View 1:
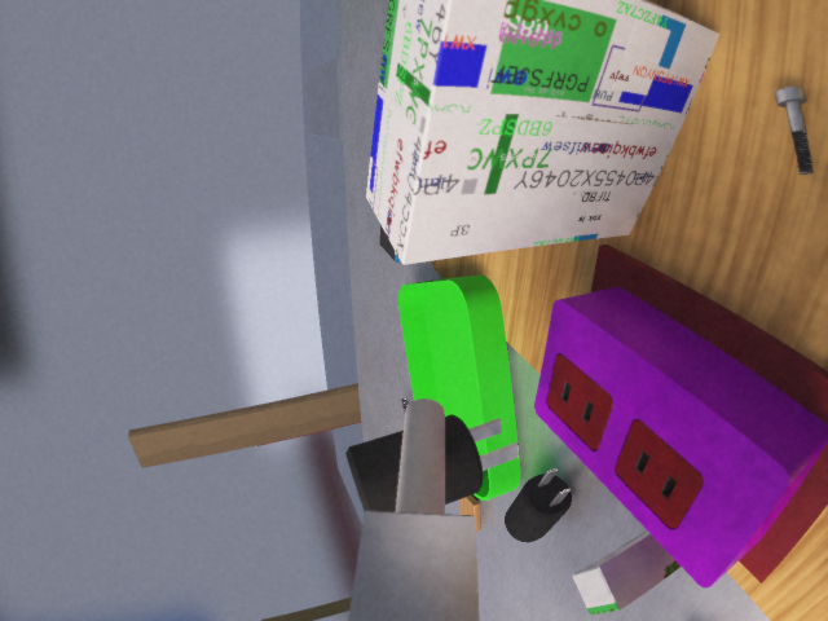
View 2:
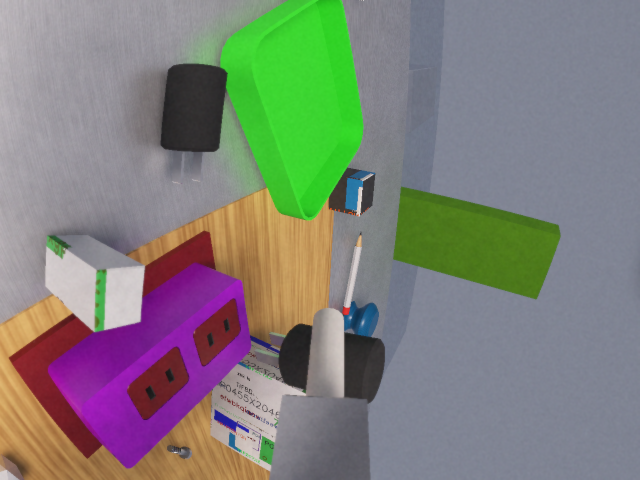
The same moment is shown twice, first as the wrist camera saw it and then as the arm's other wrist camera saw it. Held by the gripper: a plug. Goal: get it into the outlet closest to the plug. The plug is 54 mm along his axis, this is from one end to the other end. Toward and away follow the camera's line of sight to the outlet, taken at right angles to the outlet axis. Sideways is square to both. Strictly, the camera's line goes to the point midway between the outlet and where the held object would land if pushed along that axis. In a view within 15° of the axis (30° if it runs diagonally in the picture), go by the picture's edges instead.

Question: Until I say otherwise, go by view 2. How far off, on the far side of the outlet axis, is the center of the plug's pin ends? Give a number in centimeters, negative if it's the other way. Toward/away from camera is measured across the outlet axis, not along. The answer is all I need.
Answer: -0.5
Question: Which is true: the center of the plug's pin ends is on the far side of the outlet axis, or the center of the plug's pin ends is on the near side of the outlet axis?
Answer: near side
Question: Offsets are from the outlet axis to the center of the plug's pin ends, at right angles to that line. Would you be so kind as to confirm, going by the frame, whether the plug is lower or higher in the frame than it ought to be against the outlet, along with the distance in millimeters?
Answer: Higher, 4 mm
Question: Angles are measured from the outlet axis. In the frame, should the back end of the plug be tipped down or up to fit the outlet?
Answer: down
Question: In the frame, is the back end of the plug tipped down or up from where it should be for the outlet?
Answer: up
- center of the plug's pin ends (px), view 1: (509, 437)
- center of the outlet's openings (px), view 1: (576, 402)
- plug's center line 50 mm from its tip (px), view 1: (367, 485)
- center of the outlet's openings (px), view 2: (218, 332)
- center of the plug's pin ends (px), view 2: (263, 346)
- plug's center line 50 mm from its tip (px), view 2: (368, 371)
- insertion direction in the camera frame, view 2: [-0.87, -0.25, 0.42]
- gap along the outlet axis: 2.9 cm
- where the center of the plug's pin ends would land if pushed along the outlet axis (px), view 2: (217, 323)
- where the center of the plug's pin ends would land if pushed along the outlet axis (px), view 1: (572, 413)
